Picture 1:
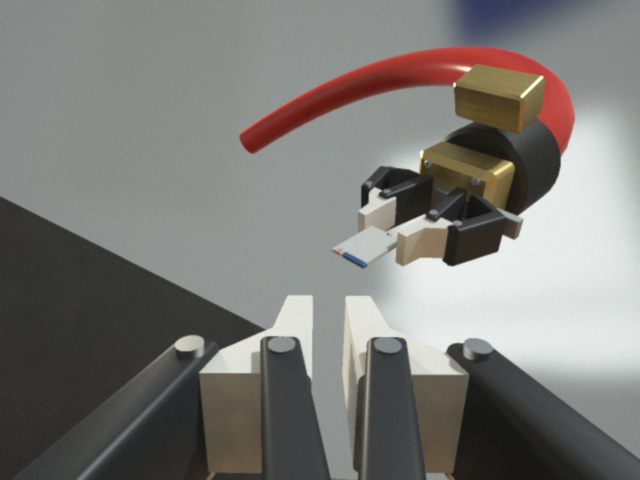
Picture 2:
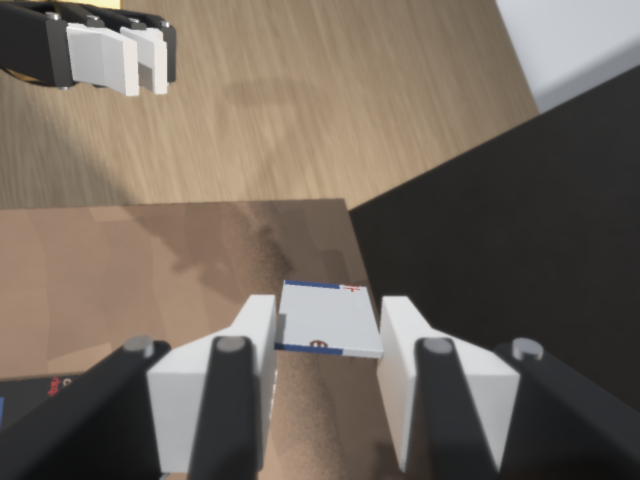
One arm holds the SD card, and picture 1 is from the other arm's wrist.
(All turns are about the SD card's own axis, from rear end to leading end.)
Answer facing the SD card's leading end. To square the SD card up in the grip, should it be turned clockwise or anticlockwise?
clockwise

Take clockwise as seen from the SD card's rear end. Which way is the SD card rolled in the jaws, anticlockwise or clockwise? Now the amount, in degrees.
clockwise, 5 deg
